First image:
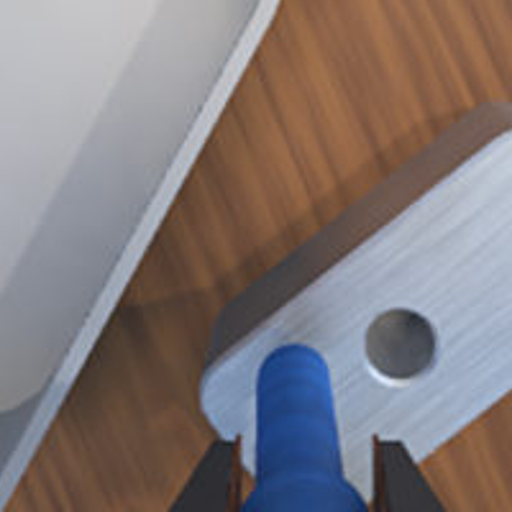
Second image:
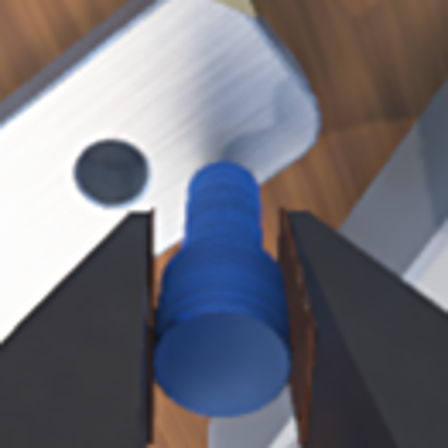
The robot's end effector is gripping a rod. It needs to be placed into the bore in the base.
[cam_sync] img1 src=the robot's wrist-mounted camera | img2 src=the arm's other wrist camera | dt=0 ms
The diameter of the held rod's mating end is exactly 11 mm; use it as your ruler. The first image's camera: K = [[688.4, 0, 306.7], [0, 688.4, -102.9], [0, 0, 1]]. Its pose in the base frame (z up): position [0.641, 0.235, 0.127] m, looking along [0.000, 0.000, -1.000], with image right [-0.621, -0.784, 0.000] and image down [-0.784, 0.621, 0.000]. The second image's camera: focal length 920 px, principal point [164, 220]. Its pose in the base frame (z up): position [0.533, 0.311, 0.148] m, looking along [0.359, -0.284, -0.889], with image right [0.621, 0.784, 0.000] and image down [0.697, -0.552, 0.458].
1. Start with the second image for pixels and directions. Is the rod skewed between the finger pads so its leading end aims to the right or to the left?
Right
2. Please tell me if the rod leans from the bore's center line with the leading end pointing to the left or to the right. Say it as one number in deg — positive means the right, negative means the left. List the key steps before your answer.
Leading end at [223, 194]
30 mm back along its center line: [221, 306]
If it were straight, that would be at [237, 300]
The difference has a component of 15.2 px to the left
At about 8.28 px/mm, that's 15.2 / 8.28 = 1.8 mm
Its rear end leans asin(1.8 / 30) = 3° that way, so its leading end points to the right
=> 3
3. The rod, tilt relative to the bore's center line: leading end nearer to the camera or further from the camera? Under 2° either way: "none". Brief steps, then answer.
If it were straight, the rod would be seen about 26° from end-on
It's seen about 27° from end-on
Its rear end leans 27 - 26 = 1° further from the camera, so its leading end points nearer to the camera
=> none
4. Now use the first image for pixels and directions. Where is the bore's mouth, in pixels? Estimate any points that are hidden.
[400, 347]
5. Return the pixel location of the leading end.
[293, 381]
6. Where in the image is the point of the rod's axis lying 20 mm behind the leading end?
[300, 492]
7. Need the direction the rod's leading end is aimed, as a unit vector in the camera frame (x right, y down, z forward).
[-0.06, 0.03, 1.00]
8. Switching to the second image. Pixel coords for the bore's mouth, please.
[112, 174]
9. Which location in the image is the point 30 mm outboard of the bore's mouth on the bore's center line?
[100, 271]
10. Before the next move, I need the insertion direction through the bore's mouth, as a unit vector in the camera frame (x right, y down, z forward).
[0.00, -0.46, 0.89]
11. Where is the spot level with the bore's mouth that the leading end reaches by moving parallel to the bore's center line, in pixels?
[220, 173]
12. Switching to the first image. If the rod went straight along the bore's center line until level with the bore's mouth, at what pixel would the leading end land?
[294, 348]
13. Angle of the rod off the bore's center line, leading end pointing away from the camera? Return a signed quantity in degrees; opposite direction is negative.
1
